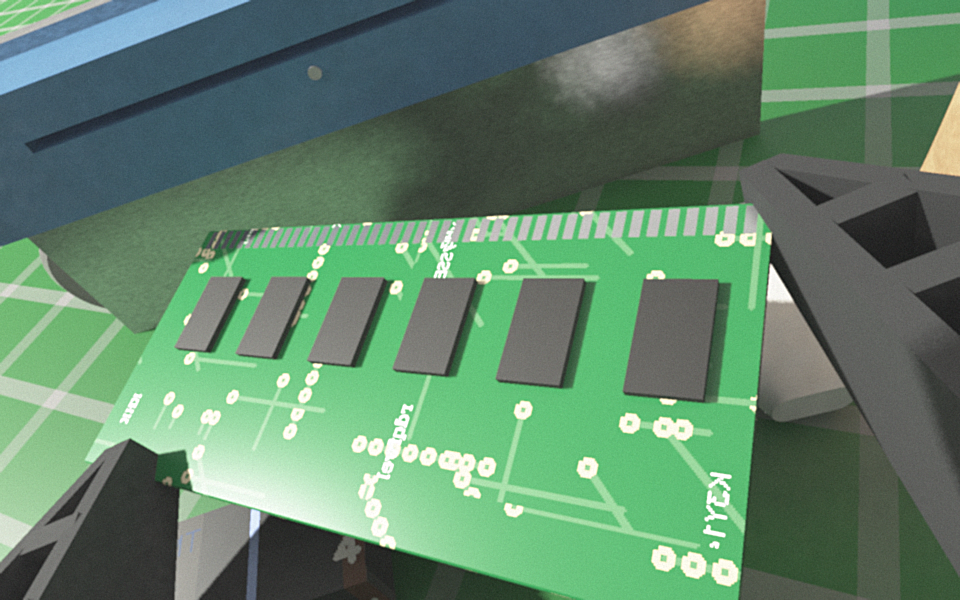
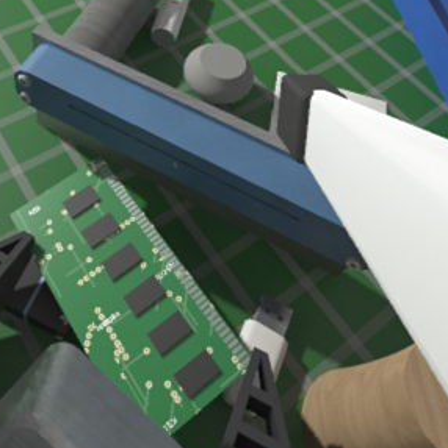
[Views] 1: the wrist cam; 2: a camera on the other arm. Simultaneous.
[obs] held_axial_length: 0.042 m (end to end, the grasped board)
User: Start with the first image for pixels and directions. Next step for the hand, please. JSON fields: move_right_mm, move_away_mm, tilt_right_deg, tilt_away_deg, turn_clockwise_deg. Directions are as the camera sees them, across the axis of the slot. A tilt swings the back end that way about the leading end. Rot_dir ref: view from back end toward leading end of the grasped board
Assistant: {"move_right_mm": -16.3, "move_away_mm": -14.1, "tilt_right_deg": 20, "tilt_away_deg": -22, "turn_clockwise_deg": 9}

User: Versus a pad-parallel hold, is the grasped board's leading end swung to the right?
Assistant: Yes
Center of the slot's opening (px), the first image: (302, 48)
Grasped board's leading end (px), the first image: (421, 223)
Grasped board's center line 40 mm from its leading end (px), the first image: (313, 510)
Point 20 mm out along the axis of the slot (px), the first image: (292, 120)
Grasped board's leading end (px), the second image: (167, 246)
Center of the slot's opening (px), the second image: (178, 159)
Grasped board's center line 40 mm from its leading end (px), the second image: (71, 316)
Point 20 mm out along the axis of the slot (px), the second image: (153, 205)
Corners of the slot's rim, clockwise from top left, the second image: (73, 106), (295, 216), (293, 219), (73, 109)
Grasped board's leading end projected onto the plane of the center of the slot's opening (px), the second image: (192, 196)
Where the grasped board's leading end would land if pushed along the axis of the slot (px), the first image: (411, 139)
